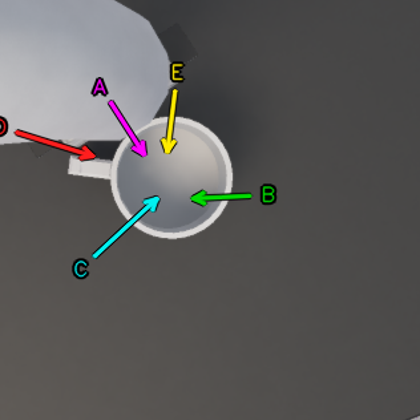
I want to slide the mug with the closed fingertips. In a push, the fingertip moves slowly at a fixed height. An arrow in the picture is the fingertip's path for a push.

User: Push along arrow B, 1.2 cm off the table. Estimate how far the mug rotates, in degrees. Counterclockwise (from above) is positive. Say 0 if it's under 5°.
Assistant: -19

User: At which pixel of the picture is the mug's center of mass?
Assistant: [160, 176]

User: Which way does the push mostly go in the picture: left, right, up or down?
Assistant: left

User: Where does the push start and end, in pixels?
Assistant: From [249, 195] to [193, 198]
